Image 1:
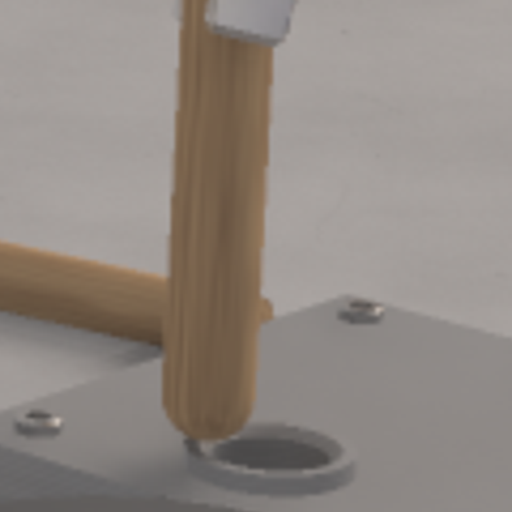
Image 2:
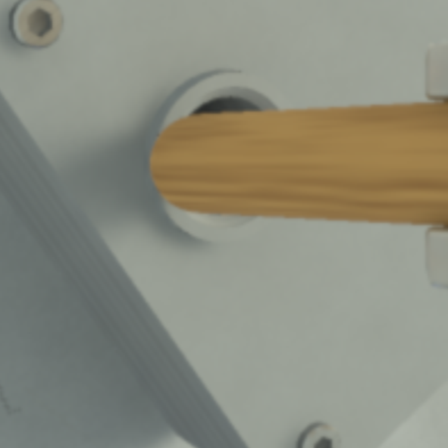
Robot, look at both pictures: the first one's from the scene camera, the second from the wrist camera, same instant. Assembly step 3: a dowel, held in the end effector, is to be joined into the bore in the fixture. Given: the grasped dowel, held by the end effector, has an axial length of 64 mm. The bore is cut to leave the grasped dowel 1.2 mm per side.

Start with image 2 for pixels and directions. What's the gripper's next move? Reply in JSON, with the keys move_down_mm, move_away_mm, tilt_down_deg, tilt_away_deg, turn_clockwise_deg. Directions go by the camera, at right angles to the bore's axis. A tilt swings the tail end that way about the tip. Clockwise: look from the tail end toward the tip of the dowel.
{"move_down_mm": -2.0, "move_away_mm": 5.4, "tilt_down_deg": 10, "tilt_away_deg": 0, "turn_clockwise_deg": 0}

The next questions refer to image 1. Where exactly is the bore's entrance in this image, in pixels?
(270, 447)

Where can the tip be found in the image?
(206, 440)

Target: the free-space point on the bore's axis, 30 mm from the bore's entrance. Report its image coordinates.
(288, 108)

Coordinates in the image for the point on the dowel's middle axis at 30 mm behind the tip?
(224, 91)

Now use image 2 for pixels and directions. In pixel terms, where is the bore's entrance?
(230, 157)

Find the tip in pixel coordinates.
(174, 163)

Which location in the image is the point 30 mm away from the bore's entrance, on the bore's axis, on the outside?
(446, 231)

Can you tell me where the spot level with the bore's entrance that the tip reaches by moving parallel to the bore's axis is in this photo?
(170, 162)

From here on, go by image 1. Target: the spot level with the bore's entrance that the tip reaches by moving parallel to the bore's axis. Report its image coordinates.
(205, 449)

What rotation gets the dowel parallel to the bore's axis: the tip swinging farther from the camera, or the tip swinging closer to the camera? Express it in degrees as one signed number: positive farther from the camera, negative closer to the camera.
10

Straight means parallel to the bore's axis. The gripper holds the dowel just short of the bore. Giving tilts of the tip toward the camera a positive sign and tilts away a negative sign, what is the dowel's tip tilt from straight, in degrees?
+10°
